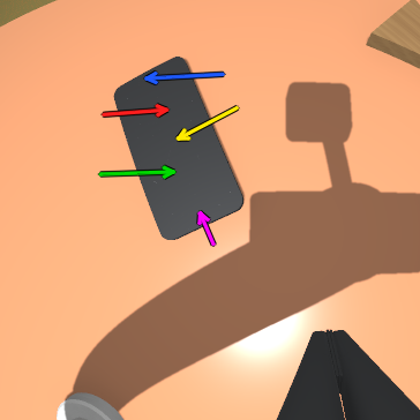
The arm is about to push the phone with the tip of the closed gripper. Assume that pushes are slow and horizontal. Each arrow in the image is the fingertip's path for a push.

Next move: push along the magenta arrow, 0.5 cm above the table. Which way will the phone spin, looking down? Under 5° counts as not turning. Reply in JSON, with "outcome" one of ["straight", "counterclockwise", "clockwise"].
{"outcome": "straight"}
